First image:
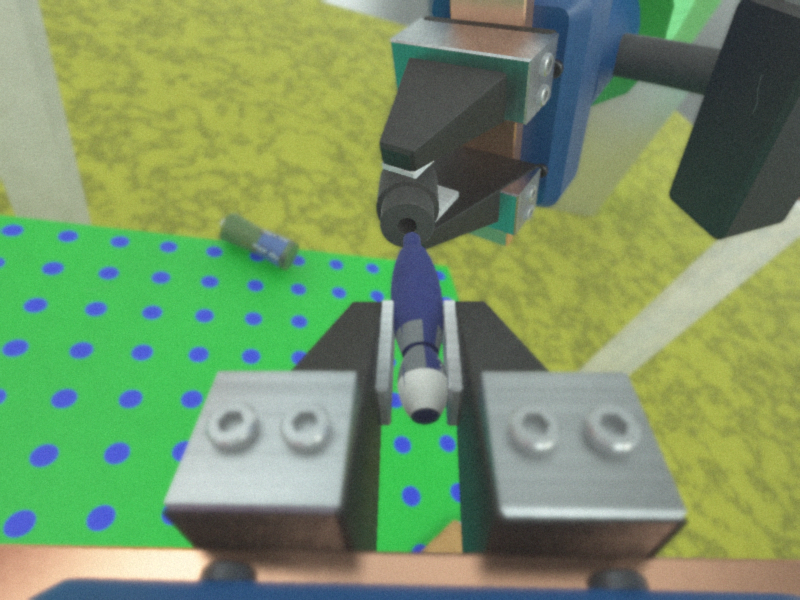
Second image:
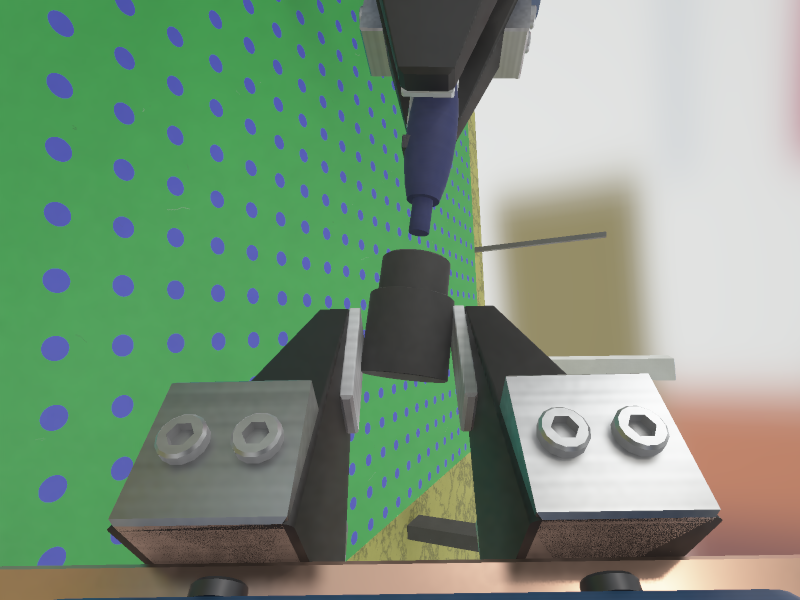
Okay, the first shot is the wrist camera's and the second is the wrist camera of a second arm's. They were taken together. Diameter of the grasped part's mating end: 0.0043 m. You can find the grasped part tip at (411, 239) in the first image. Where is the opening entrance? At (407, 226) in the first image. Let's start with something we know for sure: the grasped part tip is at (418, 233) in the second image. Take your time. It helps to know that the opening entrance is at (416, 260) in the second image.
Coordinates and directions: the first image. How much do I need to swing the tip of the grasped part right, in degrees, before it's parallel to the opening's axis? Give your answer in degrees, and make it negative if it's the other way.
+2.9
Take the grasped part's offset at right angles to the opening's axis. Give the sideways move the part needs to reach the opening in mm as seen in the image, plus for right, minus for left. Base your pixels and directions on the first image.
-1.2 mm
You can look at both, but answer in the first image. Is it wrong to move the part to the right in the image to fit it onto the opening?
Yes
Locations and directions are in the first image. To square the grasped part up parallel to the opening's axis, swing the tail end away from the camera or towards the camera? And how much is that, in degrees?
1.3° away
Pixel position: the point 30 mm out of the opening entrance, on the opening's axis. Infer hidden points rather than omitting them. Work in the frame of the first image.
(404, 306)
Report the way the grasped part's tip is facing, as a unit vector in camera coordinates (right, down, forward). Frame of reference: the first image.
[-0.02, -0.66, 0.75]
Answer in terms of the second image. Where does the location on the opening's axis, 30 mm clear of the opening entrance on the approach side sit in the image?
(430, 133)
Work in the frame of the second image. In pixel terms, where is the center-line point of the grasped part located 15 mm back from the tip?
(427, 166)
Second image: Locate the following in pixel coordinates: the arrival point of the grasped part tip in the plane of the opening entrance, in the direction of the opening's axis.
(415, 258)
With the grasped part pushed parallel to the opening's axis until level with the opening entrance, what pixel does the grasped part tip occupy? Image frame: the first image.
(411, 226)
